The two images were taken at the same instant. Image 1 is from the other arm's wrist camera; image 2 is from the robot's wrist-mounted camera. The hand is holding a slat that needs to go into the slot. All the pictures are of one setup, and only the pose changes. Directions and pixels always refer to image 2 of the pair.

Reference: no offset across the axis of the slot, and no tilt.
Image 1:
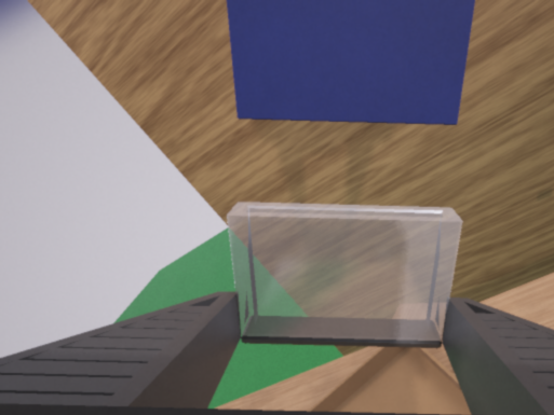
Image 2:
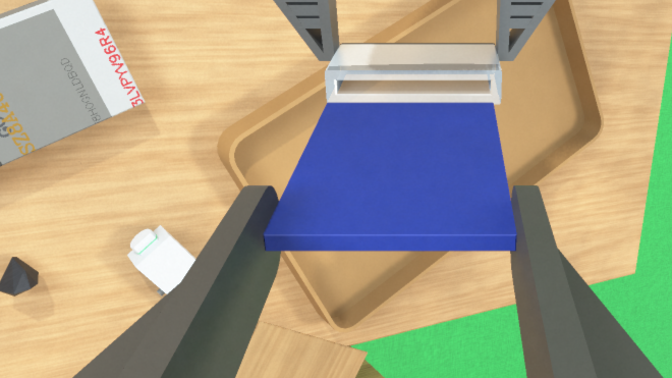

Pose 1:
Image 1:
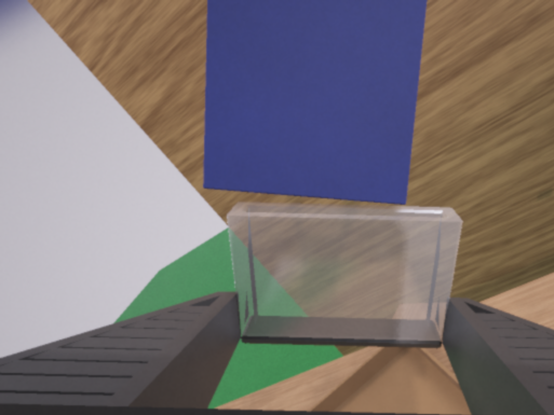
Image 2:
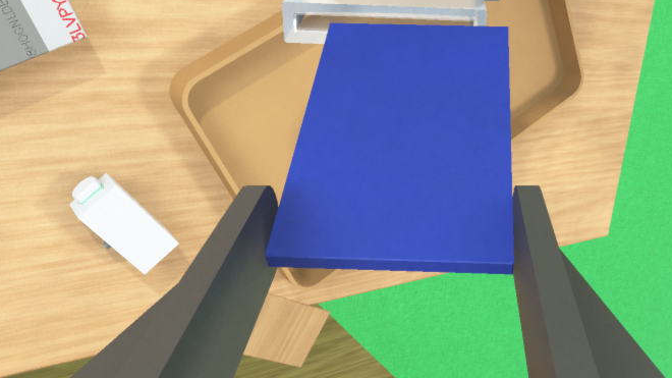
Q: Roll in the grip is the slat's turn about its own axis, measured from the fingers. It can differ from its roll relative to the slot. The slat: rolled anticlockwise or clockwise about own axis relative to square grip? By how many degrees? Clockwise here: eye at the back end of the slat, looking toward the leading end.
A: anticlockwise, 0.1°

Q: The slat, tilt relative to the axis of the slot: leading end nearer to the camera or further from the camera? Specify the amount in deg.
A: nearer, 16.9°

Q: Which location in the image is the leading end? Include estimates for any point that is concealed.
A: [419, 30]

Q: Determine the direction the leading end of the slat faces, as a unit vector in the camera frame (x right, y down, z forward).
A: [0.04, -0.73, 0.69]

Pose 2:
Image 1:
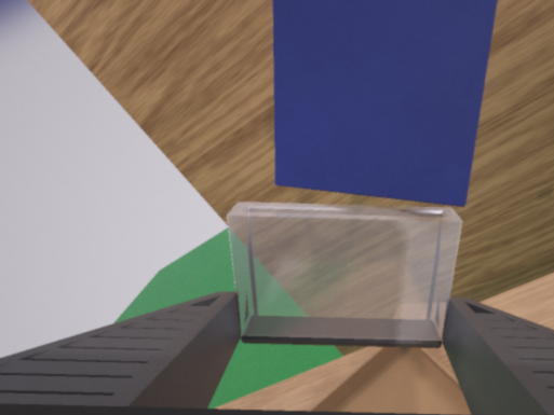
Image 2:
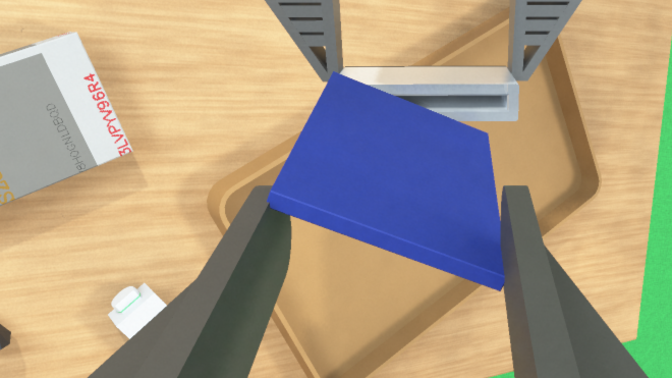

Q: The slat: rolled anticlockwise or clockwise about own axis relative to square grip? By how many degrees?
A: clockwise, 22.7°

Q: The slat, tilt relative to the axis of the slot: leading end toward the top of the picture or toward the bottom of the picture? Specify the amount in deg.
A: up, 6.4°

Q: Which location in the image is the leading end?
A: [409, 108]

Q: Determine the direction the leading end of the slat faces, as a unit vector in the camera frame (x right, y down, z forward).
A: [0.00, -0.45, 0.90]

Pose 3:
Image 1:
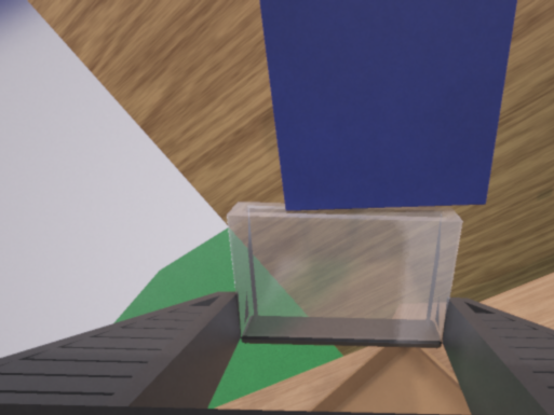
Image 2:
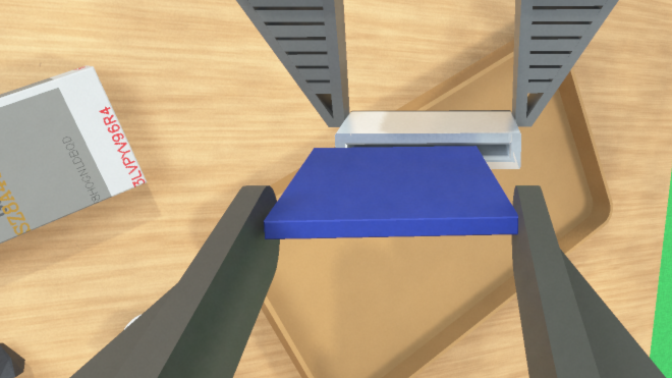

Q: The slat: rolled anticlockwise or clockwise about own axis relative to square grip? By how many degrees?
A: anticlockwise, 0.1°

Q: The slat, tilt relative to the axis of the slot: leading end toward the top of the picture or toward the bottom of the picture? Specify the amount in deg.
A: down, 3.9°

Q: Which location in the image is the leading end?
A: [395, 152]

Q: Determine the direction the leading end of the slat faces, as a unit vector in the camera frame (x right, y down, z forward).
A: [-0.06, -0.26, 0.96]
